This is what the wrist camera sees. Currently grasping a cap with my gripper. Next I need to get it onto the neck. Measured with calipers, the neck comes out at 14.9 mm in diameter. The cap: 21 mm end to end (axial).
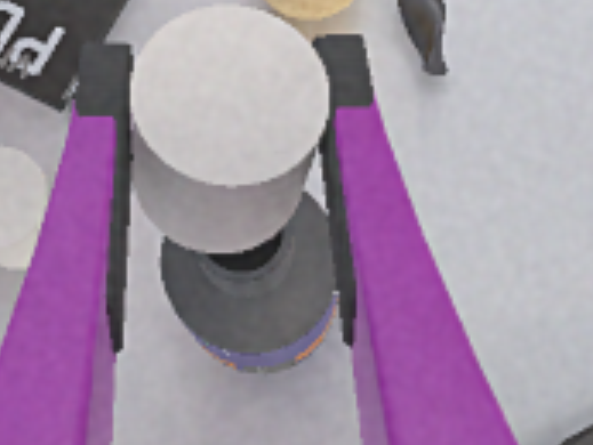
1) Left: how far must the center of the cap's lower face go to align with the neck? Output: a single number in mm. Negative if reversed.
0
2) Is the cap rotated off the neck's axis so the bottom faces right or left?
Left
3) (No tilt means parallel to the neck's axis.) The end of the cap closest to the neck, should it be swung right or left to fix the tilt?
It should be swung right.
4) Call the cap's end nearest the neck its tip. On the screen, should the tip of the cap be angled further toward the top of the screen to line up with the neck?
Yes
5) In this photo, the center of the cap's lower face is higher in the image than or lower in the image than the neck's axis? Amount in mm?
2 mm lower
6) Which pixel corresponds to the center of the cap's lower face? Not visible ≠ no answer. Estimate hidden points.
[218, 171]
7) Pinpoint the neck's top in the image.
[241, 230]
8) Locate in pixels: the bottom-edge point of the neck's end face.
[241, 281]
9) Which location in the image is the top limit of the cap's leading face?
[217, 93]
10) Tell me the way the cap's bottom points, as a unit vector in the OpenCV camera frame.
[-0.05, 0.47, 0.88]
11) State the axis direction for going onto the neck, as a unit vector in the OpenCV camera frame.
[0.09, 0.37, 0.93]
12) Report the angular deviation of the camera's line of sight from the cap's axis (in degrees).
21.7
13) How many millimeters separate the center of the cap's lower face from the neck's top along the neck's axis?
Can't tell exactly when looking along the axis: about 33 to 52 mm. A side view would help.
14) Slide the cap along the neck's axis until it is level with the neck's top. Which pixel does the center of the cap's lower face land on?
[240, 244]
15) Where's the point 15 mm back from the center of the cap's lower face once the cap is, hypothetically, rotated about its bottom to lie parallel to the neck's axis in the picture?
[206, 132]
